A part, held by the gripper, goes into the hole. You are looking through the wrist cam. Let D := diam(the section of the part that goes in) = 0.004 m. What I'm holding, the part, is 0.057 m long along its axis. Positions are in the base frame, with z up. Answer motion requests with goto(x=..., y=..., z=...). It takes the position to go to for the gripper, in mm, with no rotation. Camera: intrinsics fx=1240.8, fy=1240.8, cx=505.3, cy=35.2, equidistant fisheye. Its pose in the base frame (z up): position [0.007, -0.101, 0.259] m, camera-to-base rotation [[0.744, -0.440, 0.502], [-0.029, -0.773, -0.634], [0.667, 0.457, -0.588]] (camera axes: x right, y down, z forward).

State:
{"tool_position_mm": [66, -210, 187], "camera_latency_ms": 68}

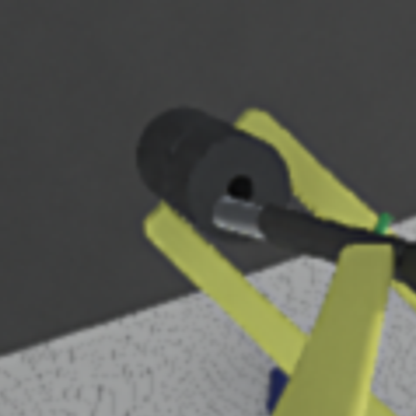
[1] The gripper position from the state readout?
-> [66, -210, 187]

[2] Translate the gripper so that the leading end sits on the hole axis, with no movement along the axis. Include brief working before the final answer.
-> Now at [66, -210, 187]
Move by [6, -2, 2]
x: 66 + 6 = 72
y: -210 - 2 = -212
z: 187 + 2 = 189
So: goto(x=72, y=-212, z=189)

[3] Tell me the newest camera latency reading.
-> 68 ms
